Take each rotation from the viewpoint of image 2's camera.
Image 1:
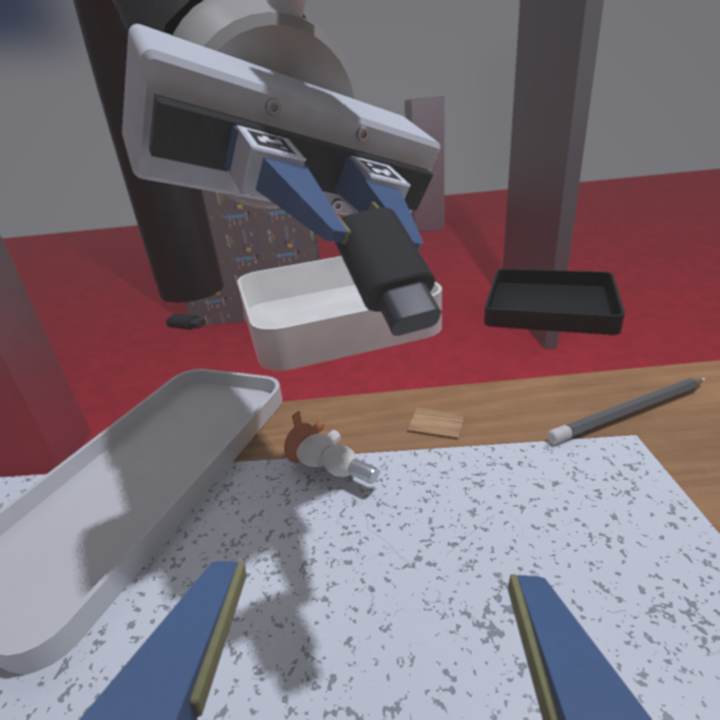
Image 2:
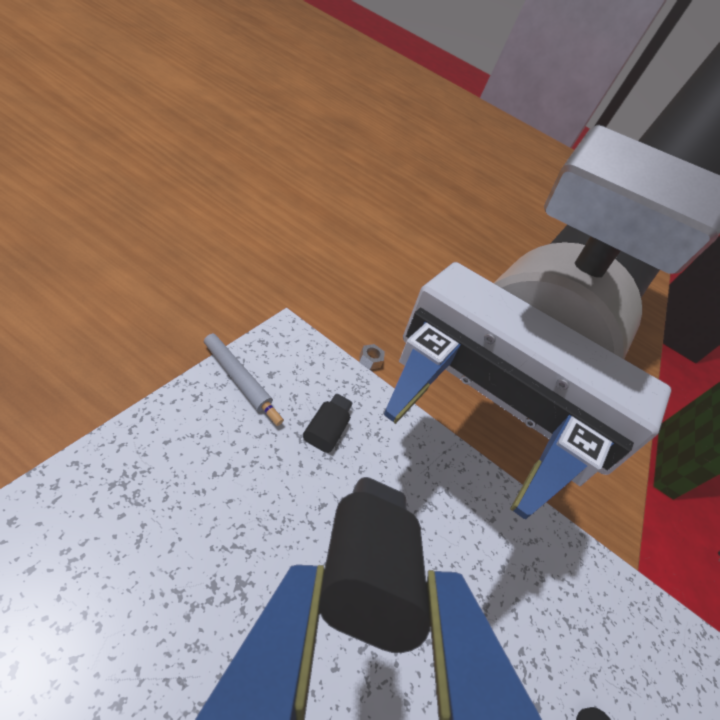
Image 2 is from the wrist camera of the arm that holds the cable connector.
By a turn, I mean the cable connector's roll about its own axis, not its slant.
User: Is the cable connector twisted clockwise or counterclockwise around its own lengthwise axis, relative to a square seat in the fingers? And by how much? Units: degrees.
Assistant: 25° clockwise
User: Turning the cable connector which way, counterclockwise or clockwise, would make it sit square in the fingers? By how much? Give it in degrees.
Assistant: 25° counterclockwise
